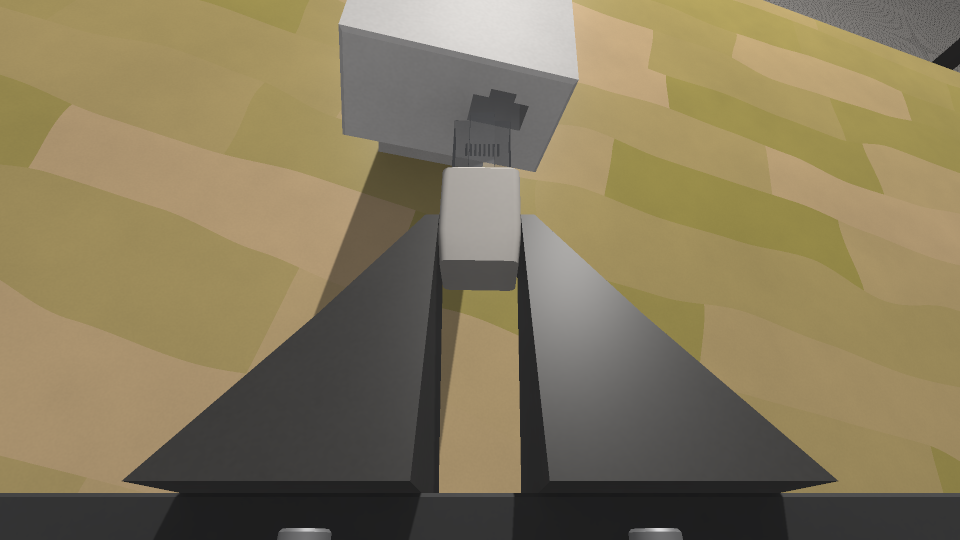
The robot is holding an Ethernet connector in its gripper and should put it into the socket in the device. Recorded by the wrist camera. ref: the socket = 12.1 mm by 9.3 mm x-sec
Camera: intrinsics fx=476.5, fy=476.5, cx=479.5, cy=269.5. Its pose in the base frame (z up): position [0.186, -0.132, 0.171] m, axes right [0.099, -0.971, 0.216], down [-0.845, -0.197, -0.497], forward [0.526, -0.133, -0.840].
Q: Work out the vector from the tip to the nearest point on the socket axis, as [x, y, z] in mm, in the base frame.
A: [0.1, -2.6, 2.3]

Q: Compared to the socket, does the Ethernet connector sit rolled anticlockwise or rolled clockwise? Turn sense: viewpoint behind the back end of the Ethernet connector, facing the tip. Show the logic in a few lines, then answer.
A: Across its tip, its midline runs from (455, 130) to (509, 131)
Matched to the socket, that would run from (455, 126) to (508, 135)
So it's rolled about 12° anticlockwise
Answer: anticlockwise

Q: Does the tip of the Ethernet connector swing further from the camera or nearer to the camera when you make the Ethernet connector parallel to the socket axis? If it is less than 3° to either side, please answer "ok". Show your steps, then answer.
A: If it were straight, the Ethernet connector would be seen about 43° from end-on
It's seen about 45° from end-on
Its back end leans 45 - 43 = 2° further from the camera, so its tip points nearer to the camera
Answer: ok

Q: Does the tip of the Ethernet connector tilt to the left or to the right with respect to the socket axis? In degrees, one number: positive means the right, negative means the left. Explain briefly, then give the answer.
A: Tip at (482, 131)
30 mm back along its center line: (479, 250)
If it were straight, that would be at (474, 246)
The difference has a component of 5.3 px to the right
At about 5.45 px/mm, that's 5.3 / 5.45 = 1.0 mm
Its back end leans asin(1.0 / 30) = 2° that way, so its tip points to the left
Answer: -2

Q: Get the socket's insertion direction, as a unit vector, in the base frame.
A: [1.00, 0.05, 0.00]

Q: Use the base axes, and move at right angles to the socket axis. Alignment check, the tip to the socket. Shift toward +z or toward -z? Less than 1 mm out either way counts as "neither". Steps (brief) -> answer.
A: Move to the right ≈ 3.0 mm, along [0.05, -0.98, 0.19]
Move further from the camera ≈ -1.7 mm, along [0.01, -0.19, -0.98]
z: 3.0 × 0.19 + -1.7 × -0.98 = 2.2 mm
Answer: +z

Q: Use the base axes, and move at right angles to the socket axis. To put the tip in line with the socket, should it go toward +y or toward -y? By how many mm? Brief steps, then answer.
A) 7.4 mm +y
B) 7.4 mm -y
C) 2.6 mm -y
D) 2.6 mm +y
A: Move to the right ≈ 3.0 mm, along [0.05, -0.98, 0.19]
Move further from the camera ≈ -1.7 mm, along [0.01, -0.19, -0.98]
y: 3.0 × -0.98 + -1.7 × -0.19 = -2.6 mm
Answer: C

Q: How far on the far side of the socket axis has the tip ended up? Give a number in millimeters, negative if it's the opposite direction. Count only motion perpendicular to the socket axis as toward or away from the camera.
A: +1.7

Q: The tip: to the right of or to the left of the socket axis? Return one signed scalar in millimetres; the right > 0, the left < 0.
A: -3.0

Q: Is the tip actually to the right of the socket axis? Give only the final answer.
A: no

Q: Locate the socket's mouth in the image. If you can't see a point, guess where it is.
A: (497, 113)

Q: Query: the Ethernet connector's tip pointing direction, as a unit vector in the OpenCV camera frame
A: [0.02, -0.88, 0.48]

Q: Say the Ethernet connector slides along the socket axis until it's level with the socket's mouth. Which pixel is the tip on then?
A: (483, 118)
